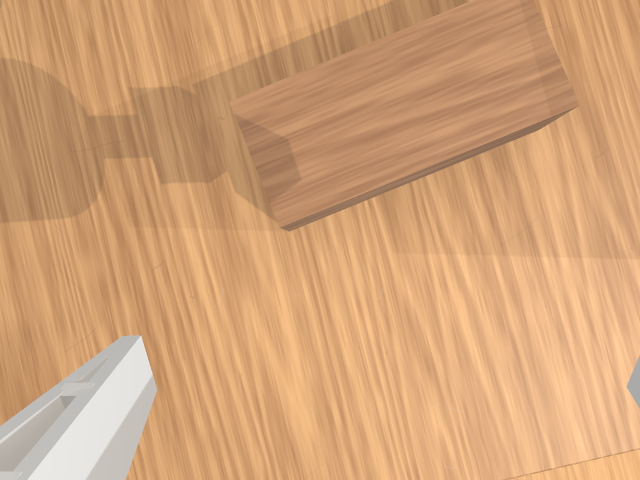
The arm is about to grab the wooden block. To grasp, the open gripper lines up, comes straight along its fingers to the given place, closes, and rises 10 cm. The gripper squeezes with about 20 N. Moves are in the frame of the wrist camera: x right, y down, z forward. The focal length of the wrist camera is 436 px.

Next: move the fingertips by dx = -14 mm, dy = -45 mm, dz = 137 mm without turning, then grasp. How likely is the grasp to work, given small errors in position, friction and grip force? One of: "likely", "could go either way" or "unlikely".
unlikely

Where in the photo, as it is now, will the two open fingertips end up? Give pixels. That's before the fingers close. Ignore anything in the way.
(226, 202) and (416, 198)

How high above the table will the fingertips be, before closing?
20 mm

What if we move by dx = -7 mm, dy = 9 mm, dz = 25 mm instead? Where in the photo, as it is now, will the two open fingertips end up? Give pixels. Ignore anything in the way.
(158, 369) and (538, 366)
